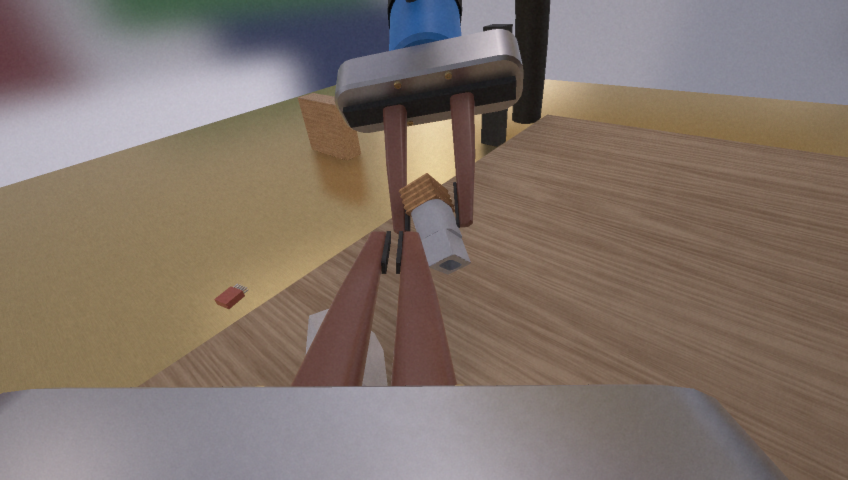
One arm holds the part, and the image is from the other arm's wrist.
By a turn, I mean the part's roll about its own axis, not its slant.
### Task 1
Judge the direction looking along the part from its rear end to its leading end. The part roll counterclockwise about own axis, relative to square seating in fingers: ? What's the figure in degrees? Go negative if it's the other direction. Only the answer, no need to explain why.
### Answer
-19
